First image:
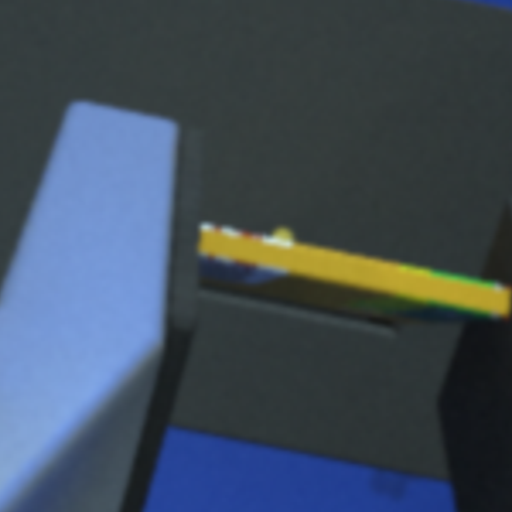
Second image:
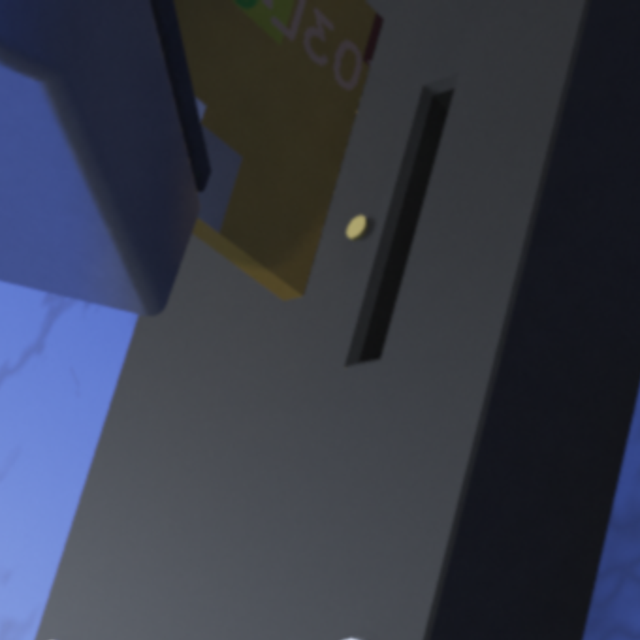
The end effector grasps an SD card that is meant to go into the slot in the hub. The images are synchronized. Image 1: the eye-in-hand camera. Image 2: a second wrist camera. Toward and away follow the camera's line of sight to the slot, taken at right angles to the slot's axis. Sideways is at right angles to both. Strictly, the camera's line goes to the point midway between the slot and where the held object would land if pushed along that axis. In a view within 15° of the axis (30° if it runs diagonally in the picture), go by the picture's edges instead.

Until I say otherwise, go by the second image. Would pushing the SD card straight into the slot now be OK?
Yes. It's lined up and straight, so guide it straight in.
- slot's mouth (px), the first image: (273, 290)
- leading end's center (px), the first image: (286, 287)
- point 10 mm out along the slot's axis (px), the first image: (288, 286)
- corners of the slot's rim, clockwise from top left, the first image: (153, 251), (397, 301), (393, 328), (148, 278)
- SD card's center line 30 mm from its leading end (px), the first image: (346, 272)
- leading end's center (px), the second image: (336, 158)
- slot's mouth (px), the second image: (402, 218)
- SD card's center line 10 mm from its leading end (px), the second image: (241, 76)
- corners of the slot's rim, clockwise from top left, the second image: (427, 90), (450, 82), (375, 354), (352, 358)
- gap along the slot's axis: 7.8 mm
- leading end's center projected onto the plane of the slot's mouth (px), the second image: (402, 216)
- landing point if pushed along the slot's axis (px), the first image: (275, 290)
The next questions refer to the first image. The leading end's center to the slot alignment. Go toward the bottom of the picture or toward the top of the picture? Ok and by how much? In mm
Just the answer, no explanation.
0.0 mm
